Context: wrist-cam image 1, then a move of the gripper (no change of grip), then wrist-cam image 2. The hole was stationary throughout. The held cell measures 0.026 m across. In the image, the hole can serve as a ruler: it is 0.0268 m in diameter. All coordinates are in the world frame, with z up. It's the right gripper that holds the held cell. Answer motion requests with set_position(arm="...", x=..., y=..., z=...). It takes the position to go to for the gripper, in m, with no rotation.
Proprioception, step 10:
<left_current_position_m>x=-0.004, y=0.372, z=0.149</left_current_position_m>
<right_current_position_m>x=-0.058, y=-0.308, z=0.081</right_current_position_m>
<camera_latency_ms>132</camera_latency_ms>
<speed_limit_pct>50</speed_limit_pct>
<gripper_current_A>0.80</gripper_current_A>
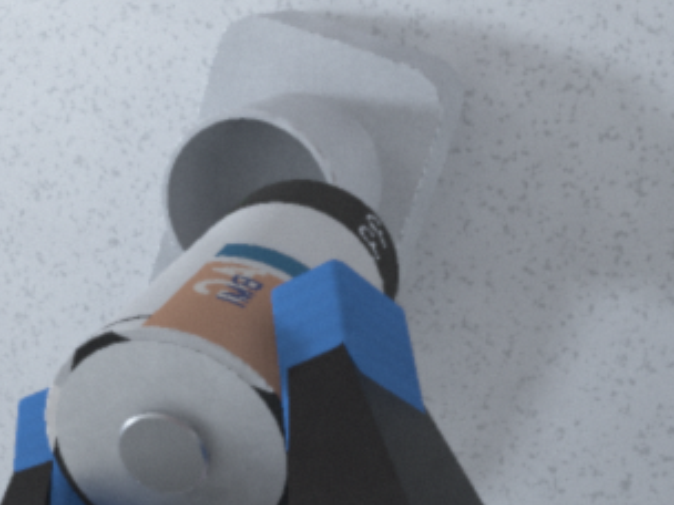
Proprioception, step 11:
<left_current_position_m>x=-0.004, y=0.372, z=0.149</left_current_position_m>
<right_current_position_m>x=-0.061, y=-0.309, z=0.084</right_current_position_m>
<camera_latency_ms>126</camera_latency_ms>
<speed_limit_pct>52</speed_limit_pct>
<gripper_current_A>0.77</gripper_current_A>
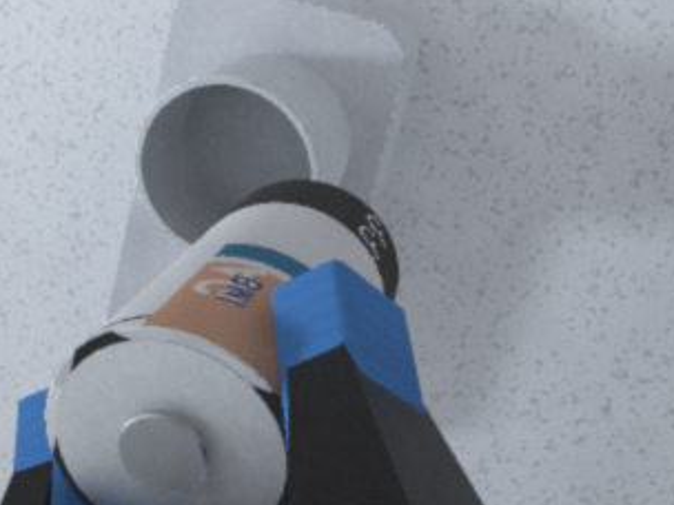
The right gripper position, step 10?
x=-0.058, y=-0.308, z=0.081
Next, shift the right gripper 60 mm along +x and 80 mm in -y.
set_position(arm="right", x=-0.001, y=-0.389, z=0.084)
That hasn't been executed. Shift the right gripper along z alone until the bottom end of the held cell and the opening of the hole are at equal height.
set_position(arm="right", x=-0.061, y=-0.309, z=0.074)
